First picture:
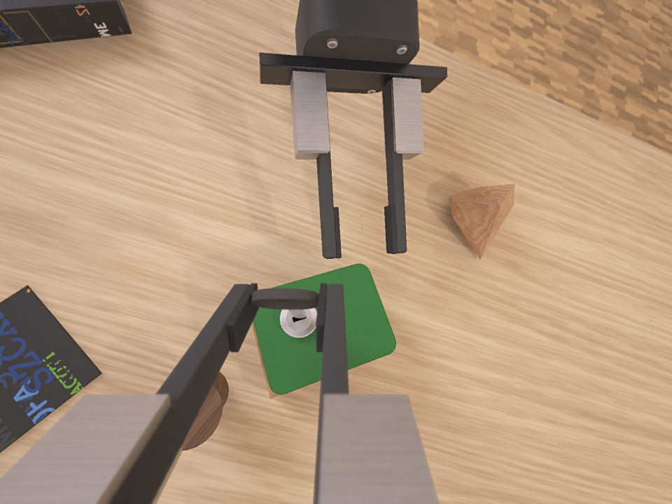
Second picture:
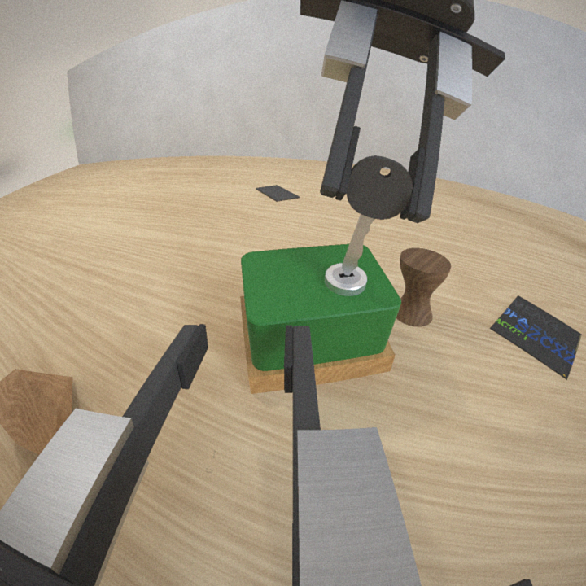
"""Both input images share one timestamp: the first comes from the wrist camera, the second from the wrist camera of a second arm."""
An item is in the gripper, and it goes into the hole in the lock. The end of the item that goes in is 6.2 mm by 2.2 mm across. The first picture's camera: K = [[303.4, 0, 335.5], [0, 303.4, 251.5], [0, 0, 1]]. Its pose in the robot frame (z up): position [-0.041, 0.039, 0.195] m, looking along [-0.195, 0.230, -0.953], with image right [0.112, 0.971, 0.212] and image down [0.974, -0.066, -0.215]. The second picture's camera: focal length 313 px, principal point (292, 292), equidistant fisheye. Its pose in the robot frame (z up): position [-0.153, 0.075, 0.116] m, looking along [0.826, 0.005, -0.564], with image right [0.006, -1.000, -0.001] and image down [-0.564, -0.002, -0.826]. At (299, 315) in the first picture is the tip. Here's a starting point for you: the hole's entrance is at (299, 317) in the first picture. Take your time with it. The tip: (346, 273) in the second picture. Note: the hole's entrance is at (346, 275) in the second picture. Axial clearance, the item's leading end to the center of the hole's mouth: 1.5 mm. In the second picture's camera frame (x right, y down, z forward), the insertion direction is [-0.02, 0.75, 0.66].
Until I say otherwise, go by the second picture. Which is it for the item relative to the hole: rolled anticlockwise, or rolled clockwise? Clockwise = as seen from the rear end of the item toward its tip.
Clockwise

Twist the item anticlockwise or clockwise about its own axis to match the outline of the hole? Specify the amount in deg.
19° anticlockwise

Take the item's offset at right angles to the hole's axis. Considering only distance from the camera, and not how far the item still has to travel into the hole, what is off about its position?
It is too close to the camera

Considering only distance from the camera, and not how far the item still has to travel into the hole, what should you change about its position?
Move it farther from the camera

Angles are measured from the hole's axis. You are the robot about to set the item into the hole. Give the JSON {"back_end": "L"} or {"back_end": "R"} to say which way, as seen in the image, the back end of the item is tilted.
{"back_end": "R"}

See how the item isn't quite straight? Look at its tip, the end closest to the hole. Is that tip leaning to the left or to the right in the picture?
Left
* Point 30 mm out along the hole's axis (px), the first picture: (304, 307)
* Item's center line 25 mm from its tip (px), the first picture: (292, 306)
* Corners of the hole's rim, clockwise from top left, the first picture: (291, 317), (305, 313), (306, 318), (293, 322)
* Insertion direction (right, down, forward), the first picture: [-0.17, 0.33, 0.93]
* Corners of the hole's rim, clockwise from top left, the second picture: (338, 274), (352, 272), (354, 276), (340, 277)
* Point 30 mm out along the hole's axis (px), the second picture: (356, 211)
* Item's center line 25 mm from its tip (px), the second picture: (366, 222)
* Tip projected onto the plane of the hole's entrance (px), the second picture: (346, 276)
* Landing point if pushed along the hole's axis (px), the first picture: (299, 316)

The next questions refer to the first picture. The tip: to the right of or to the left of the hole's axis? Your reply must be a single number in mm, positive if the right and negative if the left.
0.0

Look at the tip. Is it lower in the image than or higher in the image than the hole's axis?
Higher
